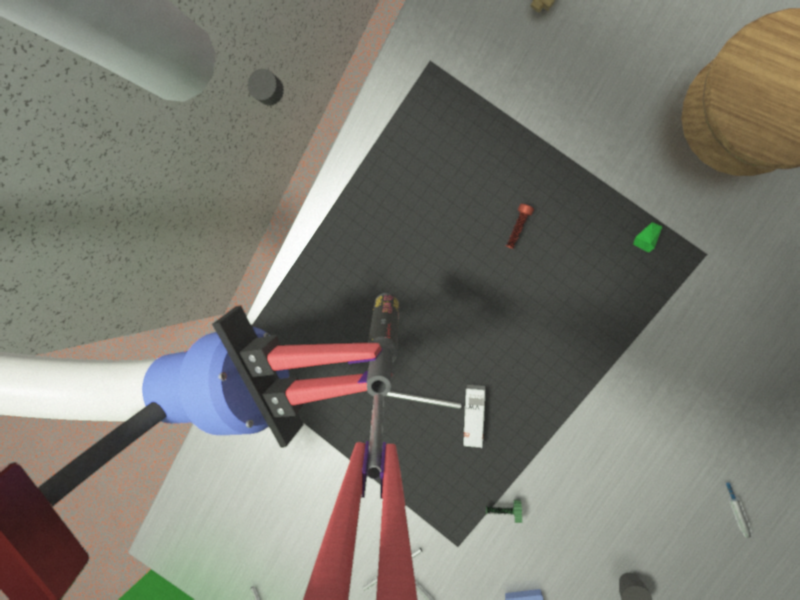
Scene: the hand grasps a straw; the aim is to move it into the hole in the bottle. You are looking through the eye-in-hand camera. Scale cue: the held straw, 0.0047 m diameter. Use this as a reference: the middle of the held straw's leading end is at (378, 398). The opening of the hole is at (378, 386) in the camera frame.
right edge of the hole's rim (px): (386, 387)
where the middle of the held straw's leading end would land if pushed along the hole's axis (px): (380, 385)
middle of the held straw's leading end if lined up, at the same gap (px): (377, 399)

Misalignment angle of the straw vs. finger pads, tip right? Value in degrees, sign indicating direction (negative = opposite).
-1
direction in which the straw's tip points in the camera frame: [-0.02, -0.15, 0.99]
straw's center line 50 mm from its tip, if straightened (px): (371, 472)

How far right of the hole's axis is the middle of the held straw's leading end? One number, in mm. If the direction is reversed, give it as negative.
0.8

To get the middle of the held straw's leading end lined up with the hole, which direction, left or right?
left
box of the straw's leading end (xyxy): [373, 393, 384, 402]
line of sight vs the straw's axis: 19 degrees
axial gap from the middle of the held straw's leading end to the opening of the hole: 11.4 mm

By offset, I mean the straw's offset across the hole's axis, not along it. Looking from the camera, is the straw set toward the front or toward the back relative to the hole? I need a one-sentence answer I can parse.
It is set toward the front.

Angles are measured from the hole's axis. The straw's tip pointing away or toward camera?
away

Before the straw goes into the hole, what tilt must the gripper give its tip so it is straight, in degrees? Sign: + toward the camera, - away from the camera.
+14°
